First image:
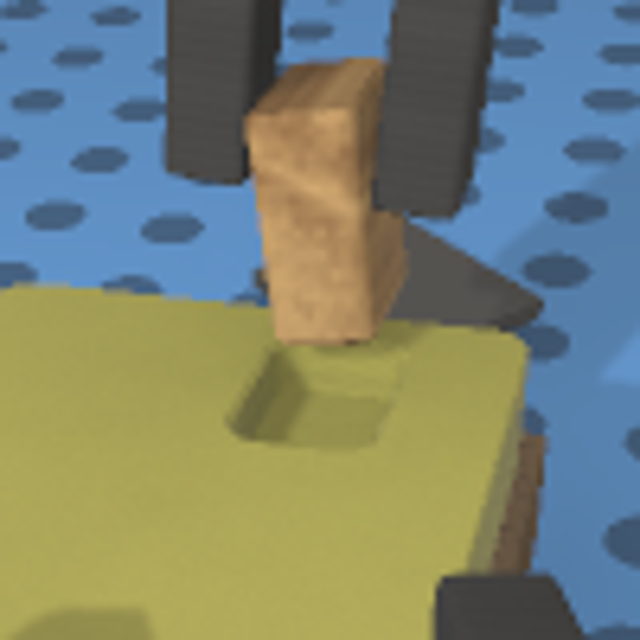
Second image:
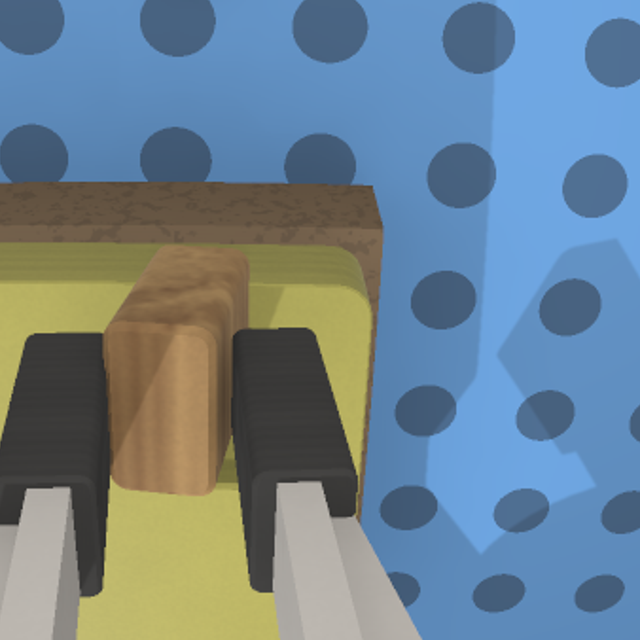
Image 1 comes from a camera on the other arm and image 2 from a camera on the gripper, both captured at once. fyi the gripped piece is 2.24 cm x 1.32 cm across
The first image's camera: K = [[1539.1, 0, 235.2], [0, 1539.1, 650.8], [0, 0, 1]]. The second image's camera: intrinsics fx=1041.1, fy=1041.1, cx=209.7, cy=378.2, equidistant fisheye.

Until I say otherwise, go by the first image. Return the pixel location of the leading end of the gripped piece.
(343, 309)
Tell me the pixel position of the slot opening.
(320, 388)
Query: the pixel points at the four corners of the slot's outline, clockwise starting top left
(280, 333), (411, 347), (367, 452), (222, 434)
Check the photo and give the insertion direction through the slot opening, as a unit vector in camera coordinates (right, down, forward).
[0.02, 0.79, 0.62]
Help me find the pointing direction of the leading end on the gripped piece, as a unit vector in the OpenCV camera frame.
[0.14, 0.81, 0.57]
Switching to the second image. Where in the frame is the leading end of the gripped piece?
(202, 320)
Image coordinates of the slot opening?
(210, 411)
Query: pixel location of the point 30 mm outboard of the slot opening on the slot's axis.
(200, 529)
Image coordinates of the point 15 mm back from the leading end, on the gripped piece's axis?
(181, 366)
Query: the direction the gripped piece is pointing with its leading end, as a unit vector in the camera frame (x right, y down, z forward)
[0.17, -0.44, 0.88]
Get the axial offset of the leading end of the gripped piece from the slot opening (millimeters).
2.7 mm
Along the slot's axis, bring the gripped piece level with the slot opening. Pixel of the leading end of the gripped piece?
(203, 312)
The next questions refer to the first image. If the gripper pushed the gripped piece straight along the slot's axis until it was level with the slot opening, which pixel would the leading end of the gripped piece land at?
(342, 329)
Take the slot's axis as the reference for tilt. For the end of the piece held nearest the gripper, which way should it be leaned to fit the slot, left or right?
right
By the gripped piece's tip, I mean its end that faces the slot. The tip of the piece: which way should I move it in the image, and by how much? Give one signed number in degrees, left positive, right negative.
7°
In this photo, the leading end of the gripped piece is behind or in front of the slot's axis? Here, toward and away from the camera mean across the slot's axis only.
behind
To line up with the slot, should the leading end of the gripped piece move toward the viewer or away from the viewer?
toward
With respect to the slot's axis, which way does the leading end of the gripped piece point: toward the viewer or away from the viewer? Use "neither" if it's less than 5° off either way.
neither
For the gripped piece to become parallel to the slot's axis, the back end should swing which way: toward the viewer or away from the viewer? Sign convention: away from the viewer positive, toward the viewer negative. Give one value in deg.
-3
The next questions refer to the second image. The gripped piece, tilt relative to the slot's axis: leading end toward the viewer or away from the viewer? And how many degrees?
away, 1°
